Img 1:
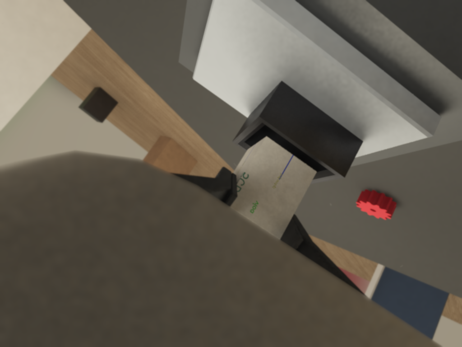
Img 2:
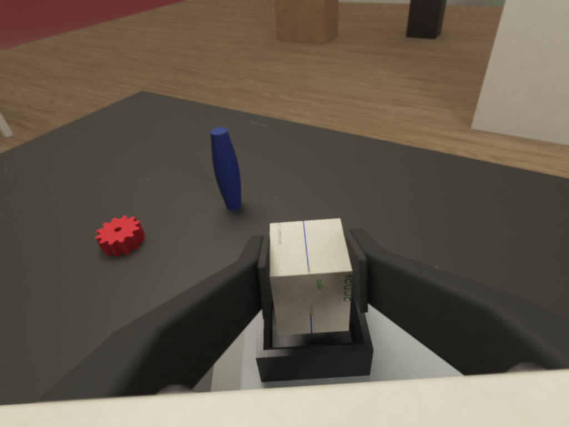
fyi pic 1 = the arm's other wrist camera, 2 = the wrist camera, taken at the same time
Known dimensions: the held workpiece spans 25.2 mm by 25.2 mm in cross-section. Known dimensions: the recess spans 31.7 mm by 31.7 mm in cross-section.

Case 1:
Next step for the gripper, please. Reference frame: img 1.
It's lined up and straight, so push it straight in.
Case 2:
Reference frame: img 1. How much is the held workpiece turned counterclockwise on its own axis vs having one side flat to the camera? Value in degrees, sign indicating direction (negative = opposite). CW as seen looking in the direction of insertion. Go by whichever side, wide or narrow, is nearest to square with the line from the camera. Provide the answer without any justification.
-15
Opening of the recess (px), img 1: (281, 157)
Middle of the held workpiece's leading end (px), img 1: (279, 159)
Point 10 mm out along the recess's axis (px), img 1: (270, 176)
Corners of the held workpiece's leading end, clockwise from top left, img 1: (247, 149), (266, 135), (316, 171), (290, 178)
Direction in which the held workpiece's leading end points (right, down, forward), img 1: [0.52, -0.82, 0.24]
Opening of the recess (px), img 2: (309, 305)
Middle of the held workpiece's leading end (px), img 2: (310, 304)
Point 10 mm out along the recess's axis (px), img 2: (308, 288)
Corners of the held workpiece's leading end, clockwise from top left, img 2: (277, 281), (338, 277), (348, 330), (278, 335)
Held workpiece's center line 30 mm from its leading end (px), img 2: (307, 248)
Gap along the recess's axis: 1.4 mm
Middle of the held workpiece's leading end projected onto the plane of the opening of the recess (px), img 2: (310, 306)
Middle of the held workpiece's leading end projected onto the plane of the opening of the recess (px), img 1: (281, 156)
